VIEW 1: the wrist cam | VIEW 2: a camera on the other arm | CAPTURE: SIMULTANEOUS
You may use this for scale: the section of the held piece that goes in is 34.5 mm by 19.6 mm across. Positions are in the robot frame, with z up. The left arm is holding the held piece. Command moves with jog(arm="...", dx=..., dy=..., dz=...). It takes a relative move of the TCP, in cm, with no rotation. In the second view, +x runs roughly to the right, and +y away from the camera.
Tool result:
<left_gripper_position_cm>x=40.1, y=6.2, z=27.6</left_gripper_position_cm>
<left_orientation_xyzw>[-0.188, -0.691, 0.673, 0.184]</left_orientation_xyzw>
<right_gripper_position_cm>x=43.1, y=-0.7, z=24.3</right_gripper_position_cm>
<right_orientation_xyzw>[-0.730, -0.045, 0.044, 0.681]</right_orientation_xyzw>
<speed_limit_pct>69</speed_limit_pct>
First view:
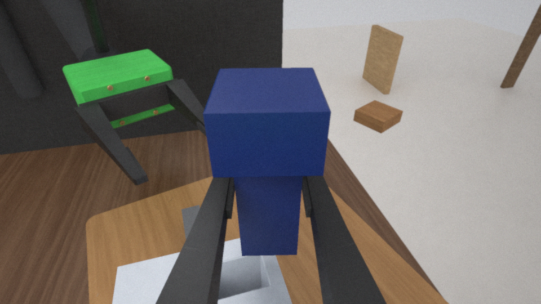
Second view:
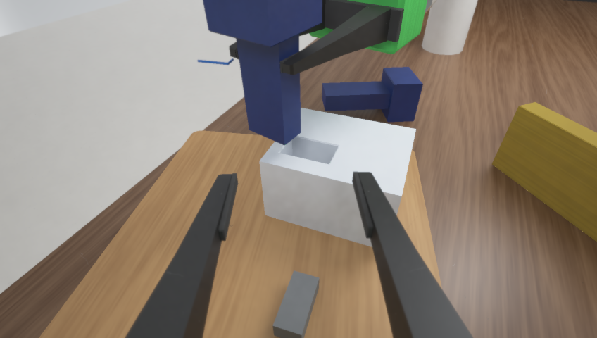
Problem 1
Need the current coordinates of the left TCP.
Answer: x=40.1, y=6.2, z=27.6
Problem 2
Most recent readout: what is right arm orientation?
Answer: [-0.730, -0.045, 0.044, 0.681]
